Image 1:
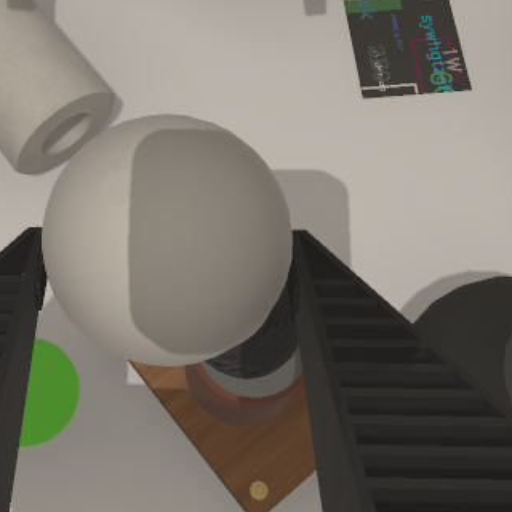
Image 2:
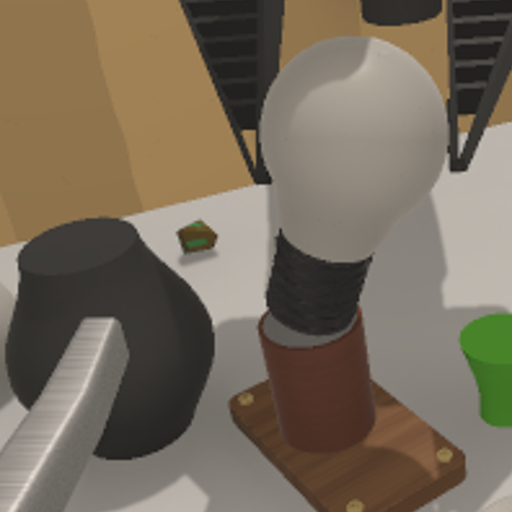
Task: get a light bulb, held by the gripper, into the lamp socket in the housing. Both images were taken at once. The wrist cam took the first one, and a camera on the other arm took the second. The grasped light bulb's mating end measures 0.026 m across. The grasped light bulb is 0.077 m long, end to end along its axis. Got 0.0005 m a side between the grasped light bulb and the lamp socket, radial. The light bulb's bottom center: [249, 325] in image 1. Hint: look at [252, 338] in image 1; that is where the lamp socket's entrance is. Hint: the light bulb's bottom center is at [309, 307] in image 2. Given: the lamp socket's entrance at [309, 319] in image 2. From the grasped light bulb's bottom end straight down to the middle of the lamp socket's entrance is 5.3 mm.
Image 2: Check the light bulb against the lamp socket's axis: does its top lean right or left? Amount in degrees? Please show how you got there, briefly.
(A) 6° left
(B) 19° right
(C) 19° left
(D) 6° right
Bottom at [309, 307]
50 mm back along its center line: [350, 151]
If it were straight, that would be at [279, 137]
The difference has a component of 66.9 px right
At about 4.07 px/mm, that's 66.9 / 4.07 = 16.4 mm
Its top leans asin(16.4 / 50) = 19° that way, so its bottom points left
Final answer: B

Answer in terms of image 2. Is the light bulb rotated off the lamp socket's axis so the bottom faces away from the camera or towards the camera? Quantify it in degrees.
away, 10°

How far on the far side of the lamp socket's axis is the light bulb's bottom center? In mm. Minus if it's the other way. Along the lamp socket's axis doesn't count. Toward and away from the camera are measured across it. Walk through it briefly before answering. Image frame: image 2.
Image 2: bottom at [309, 307], lamp socket at [309, 319]
Image 1: bottom at [249, 325], lamp socket at [252, 338]
Let g be the gap along the axis, d the offset away from image 2's camera, and s the offset to the right in image 2
s ≈ 0.5 mm
In image 2 it looks 3.4 mm out along the axis: 0.84 g + 0.54 d = 3.4
In image 1 it looks 2.5 mm out along the axis: 0.23 g - 0.77 d - 0.6 s = 2.5
Solving: g = 5.4 mm, d = -2.0 mm
Final answer: -2.0
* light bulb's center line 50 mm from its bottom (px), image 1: [175, 247]
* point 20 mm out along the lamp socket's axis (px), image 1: [260, 318]
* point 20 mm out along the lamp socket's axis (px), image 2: [298, 258]
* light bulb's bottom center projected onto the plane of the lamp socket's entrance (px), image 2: [312, 323]
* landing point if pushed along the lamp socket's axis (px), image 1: [247, 330]
